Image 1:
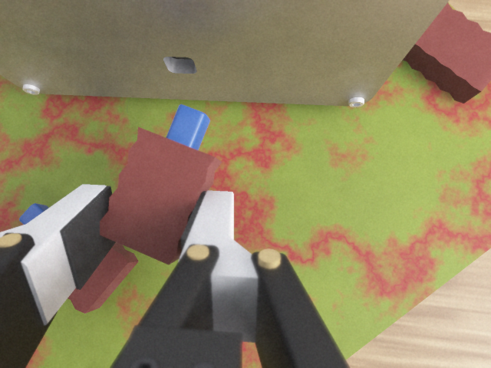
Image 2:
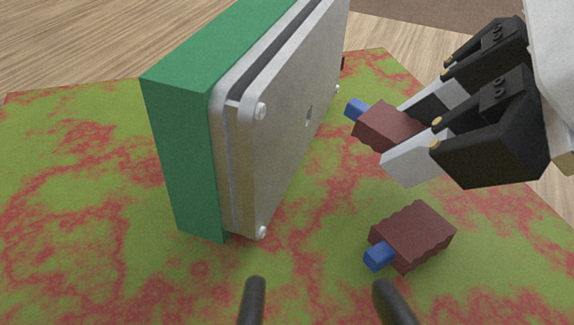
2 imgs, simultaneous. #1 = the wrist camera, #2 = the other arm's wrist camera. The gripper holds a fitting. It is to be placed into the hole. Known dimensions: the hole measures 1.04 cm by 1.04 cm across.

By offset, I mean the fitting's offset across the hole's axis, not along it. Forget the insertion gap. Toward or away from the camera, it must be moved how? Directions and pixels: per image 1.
Away from the camera
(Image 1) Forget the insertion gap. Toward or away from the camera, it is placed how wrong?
Too much toward the camera
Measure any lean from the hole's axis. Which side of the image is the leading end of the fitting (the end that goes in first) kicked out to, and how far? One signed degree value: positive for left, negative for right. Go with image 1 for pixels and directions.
-16°
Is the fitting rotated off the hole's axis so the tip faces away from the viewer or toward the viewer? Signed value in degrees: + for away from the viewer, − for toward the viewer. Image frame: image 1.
-14
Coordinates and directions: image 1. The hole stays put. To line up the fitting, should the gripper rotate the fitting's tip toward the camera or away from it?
Rotate the tip 14° away from the camera.
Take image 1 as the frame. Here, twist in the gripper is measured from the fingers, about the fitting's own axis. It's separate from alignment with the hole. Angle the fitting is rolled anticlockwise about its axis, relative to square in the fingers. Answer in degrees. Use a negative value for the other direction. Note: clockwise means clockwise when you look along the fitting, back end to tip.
1
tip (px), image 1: (195, 112)
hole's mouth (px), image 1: (180, 65)
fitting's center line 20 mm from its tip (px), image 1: (171, 170)
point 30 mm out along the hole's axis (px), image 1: (172, 147)
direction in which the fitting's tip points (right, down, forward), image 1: [0.37, -0.93, 0.01]
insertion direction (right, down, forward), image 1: [0.06, -0.98, 0.19]
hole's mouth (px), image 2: (309, 115)
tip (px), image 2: (349, 105)
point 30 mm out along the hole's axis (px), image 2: (361, 128)
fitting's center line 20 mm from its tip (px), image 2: (379, 125)
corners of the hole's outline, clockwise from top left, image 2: (312, 103), (311, 118), (305, 128), (306, 113)
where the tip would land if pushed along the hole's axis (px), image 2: (314, 97)
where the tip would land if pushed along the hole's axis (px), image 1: (200, 54)
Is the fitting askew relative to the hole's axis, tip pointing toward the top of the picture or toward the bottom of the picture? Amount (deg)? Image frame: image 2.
18° up
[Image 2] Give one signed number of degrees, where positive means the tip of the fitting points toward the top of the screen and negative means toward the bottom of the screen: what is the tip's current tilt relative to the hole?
18
